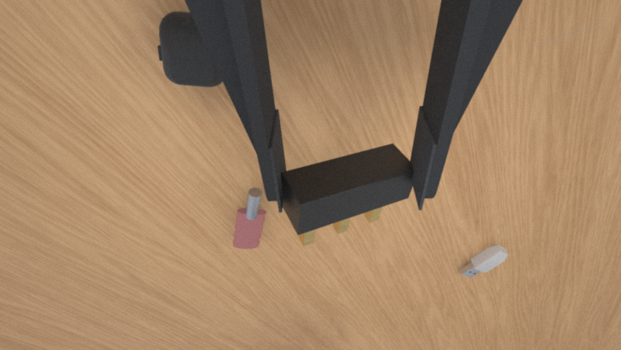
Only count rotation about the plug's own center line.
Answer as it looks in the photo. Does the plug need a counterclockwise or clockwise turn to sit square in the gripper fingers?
clockwise
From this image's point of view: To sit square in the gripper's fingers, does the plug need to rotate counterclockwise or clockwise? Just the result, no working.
clockwise
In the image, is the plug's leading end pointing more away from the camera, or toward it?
away
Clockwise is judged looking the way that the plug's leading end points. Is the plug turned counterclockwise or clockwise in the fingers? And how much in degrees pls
counterclockwise, 26.9°
